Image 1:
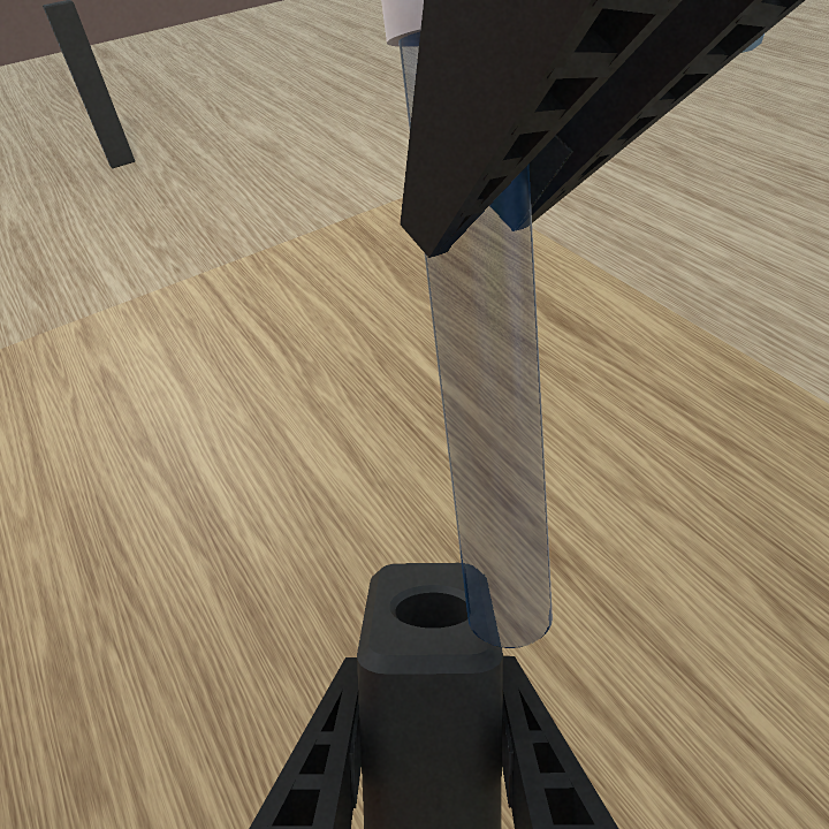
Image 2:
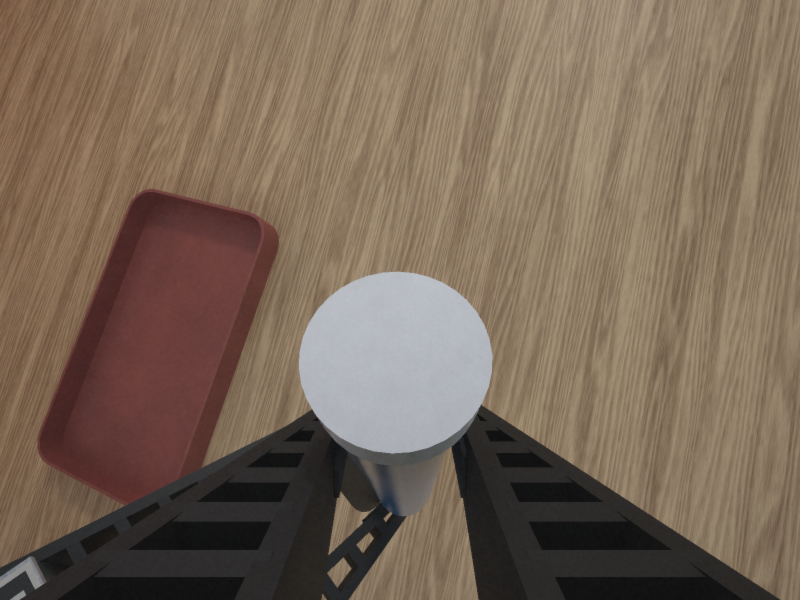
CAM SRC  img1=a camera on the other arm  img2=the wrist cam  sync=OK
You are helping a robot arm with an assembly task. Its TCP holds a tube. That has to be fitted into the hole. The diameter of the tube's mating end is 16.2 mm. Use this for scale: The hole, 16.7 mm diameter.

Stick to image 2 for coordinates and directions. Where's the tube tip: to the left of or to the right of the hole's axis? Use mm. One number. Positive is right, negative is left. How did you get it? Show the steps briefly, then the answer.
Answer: Tip at (404, 486), hole at (406, 420)
Gap along the axis ≈ 5.5 mm
Pushed straight in, it lands at (400, 490)
Its miss has a component of 6.9 px left
Scale that way ≈ 3.02 px/mm
Offset = 6.9 / 3.02 = 2.3 mm
Answer: -2.3
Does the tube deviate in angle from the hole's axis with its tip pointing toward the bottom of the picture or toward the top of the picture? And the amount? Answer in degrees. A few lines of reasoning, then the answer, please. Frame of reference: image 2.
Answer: Tip at (404, 486)
50 mm back along its center line: (402, 456)
If it were straight, that would be at (455, 442)
The difference has a component of 15.2 px toward the bottom of the picture
At about 4.87 px/mm, that's 15.2 / 4.87 = 3.1 mm
Its back end leans asin(3.1 / 50) = 4° that way, so its tip points toward the top of the picture
Answer: 4° up
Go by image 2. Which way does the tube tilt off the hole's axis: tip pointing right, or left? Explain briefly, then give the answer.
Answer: Tip at (404, 486)
50 mm back along its center line: (402, 456)
If it were straight, that would be at (455, 442)
The difference has a component of 52.2 px left
At about 4.63 px/mm, that's 52.2 / 4.63 = 11.3 mm
Its back end leans asin(11.3 / 50) = 13° that way, so its tip points right
Answer: right
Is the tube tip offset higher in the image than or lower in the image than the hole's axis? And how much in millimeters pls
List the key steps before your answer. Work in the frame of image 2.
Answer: Tip at (404, 486), hole at (406, 420)
Gap along the axis ≈ 5.5 mm
Pushed straight in, it lands at (400, 490)
Its miss has a component of 69.8 px toward the bottom of the picture
Scale that way ≈ 3.16 px/mm
Offset = 69.8 / 3.16 = 22.1 mm
Answer: 22.1 mm lower
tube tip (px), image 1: (510, 620)
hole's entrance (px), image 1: (432, 605)
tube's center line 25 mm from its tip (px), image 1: (500, 510)
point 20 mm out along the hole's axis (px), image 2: (421, 400)
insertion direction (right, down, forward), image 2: [-0.21, 0.52, 0.83]
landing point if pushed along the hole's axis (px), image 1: (509, 646)
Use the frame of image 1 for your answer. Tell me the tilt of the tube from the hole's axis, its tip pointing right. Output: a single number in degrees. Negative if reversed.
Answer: 5
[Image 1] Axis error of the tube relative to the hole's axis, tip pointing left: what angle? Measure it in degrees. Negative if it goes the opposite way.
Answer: -5
